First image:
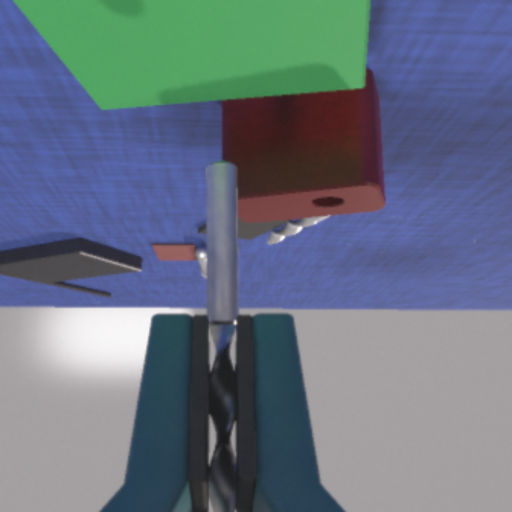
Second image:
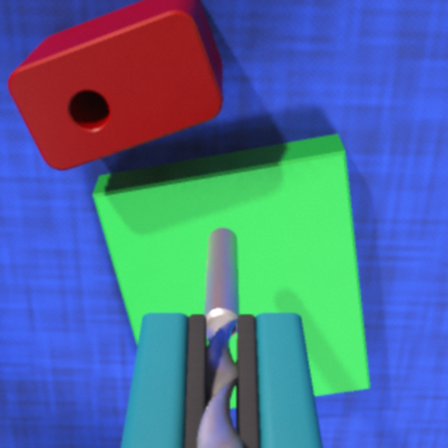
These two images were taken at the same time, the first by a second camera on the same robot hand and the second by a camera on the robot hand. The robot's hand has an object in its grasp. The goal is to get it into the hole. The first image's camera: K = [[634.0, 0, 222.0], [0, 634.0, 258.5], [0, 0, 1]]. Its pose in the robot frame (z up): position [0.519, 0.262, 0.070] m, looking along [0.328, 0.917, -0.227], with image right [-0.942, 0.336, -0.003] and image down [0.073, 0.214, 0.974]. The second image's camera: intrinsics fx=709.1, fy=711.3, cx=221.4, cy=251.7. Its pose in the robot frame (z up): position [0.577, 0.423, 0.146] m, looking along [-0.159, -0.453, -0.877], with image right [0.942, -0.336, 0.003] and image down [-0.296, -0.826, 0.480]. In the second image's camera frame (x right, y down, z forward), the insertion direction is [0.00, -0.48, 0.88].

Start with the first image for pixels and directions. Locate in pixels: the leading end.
(221, 165)
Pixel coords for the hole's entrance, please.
(327, 202)
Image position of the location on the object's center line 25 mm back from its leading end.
(222, 302)
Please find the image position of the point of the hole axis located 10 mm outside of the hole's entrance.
(329, 246)
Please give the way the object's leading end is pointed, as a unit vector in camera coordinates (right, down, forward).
[-0.01, -0.98, 0.22]
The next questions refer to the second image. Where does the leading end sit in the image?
(222, 239)
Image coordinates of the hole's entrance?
(89, 110)
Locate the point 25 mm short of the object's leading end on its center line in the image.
(221, 311)
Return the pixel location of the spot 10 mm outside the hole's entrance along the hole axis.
(79, 129)
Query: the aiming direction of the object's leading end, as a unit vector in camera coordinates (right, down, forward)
[0.01, -0.47, 0.88]
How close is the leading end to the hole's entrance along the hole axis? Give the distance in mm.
1.2 mm
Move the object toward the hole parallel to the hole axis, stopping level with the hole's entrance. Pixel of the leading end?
(222, 236)
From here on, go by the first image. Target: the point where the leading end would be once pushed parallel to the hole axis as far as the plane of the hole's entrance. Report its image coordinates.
(221, 159)
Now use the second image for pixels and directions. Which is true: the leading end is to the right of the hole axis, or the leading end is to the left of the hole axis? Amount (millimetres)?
28.0 mm right
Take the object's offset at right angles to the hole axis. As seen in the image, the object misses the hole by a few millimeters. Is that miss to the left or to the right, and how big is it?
To the right, 28.0 mm
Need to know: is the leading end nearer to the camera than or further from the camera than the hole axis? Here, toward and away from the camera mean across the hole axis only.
Further
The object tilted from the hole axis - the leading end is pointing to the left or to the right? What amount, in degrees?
0.7 degrees right
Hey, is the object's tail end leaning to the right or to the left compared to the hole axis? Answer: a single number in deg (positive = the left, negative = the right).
0.7
